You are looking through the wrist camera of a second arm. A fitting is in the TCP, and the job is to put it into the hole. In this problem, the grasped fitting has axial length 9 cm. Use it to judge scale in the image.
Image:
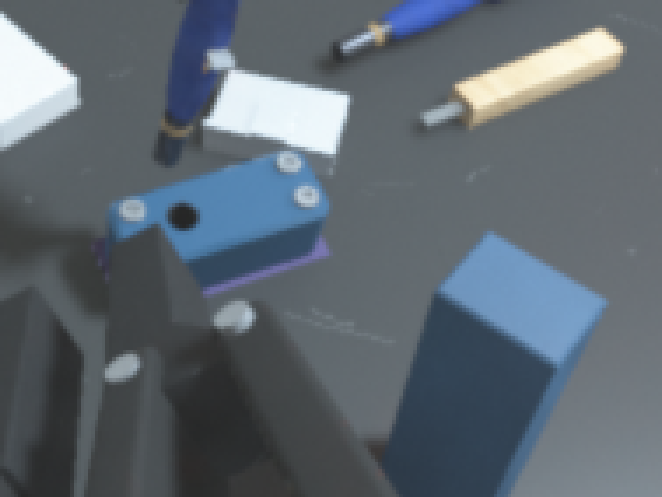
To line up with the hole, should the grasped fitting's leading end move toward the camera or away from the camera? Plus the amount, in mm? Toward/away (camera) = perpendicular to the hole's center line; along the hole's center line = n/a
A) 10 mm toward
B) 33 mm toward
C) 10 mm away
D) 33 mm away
A

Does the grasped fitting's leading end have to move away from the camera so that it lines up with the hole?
No

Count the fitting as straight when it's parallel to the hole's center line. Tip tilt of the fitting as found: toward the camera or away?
As found, the tip is tilted 3° toward the camera.

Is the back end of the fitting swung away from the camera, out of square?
Yes

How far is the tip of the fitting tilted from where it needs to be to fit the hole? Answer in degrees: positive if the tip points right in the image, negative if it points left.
-7°
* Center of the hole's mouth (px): (182, 216)
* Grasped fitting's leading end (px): (165, 156)
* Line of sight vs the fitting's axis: 39°
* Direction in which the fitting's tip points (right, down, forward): [-0.21, 0.55, 0.81]
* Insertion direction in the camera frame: [-0.08, 0.52, 0.85]
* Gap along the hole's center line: 9 mm
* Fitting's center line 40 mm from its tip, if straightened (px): (178, 39)
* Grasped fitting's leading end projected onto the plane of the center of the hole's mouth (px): (163, 178)
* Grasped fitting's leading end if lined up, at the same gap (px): (185, 194)
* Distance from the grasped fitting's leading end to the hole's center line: 11 mm
